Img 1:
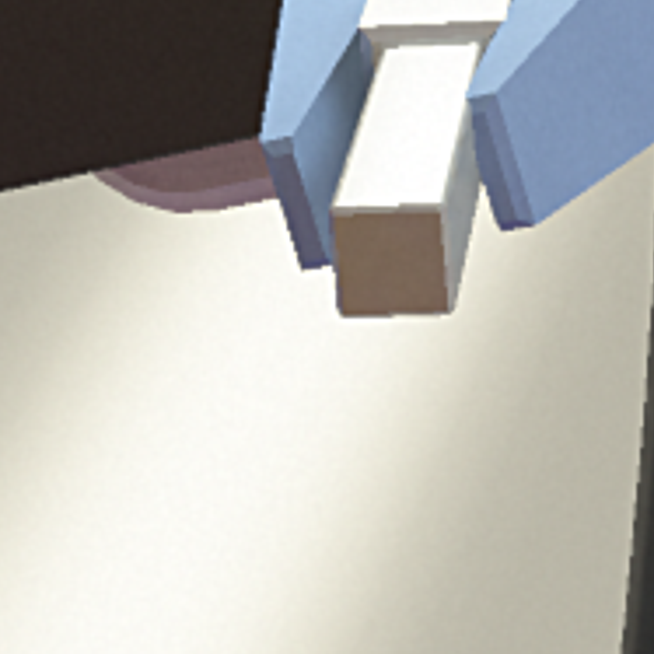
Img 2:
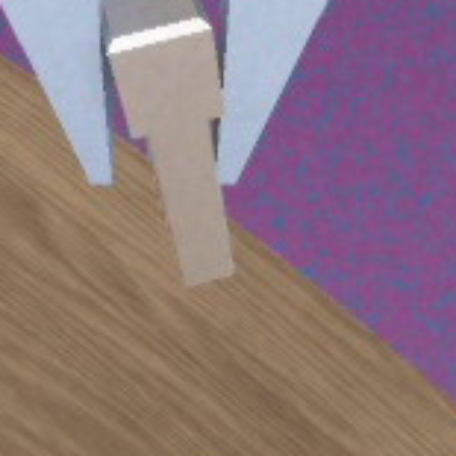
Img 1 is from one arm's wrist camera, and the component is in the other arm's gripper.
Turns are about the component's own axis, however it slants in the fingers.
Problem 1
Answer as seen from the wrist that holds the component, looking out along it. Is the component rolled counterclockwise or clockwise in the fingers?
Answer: counterclockwise
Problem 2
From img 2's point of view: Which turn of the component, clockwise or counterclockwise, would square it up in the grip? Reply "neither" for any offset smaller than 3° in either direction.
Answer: clockwise
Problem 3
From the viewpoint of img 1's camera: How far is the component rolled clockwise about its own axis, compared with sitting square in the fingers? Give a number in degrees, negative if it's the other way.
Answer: +12
